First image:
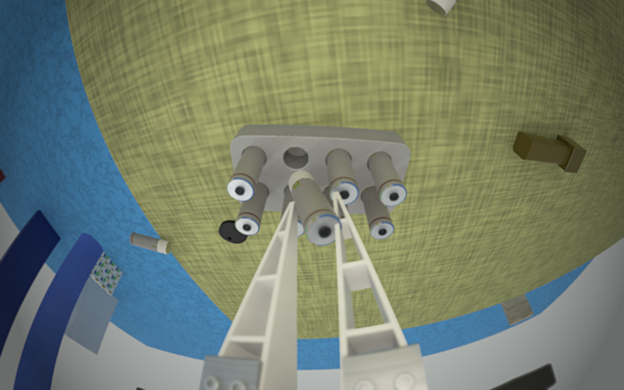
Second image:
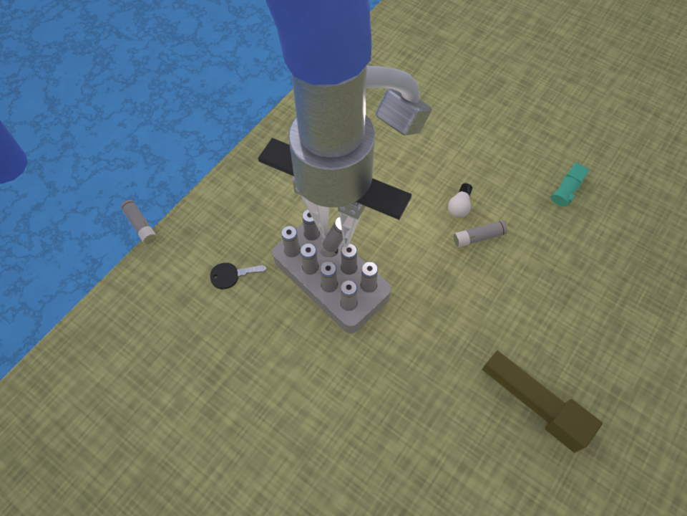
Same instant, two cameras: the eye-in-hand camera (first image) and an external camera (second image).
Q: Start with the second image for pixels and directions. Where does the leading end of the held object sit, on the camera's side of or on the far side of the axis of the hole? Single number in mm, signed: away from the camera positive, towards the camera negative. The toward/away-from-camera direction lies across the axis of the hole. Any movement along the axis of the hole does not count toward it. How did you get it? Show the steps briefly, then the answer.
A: The second image: leading end at (326, 250), hole at (330, 250)
The first image: leading end at (301, 182), hole at (295, 158)
Let g be the gap along the axis, d the offset away from the second image's camera, and s the offset to the right in the second image
s ≈ -3.2 mm
In the second image it looks -0.4 mm out along the axis: 0.48 g + 0.88 d + 0.01 s = -0.4
In the first image it looks 12.7 mm out along the axis: 0.49 g - 0.48 d - 0.73 s = 12.7
Solving: g = 13.5 mm, d = -7.8 mm
So: -7.8

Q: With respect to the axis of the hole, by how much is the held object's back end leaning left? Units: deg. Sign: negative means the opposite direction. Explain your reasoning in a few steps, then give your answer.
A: Leading end at (326, 250)
30 mm back along its center line: (336, 235)
If it were straight, that would be at (325, 234)
The difference has a component of 10.7 px right
At about 1.15 px/mm, that's 10.7 / 1.15 = 9.3 mm
Its back end leans asin(9.3 / 30) = 18° that way, so its leading end points left
So: -18
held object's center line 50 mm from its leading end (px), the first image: (324, 231)
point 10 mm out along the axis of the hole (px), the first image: (294, 167)
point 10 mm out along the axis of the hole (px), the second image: (329, 244)
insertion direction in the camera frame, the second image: [0.02, 0.46, 0.89]
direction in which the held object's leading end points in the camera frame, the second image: [-0.30, 0.44, 0.85]
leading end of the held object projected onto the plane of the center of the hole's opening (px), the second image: (327, 257)
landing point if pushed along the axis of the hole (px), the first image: (302, 169)
